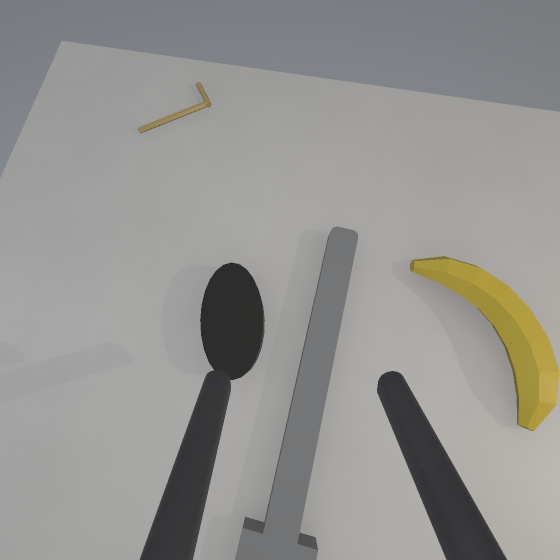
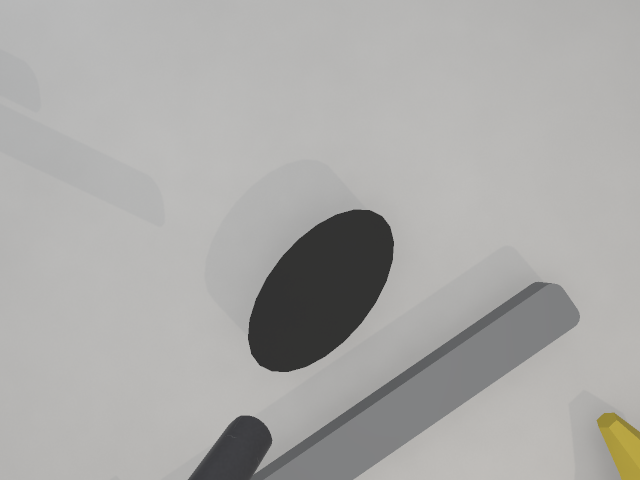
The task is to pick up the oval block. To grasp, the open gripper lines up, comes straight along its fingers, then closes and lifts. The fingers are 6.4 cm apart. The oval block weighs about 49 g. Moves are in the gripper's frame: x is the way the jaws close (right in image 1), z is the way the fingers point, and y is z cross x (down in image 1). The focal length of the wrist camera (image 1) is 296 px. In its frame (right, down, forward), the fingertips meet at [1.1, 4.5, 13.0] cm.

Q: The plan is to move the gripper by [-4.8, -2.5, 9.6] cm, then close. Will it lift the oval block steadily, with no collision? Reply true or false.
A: false
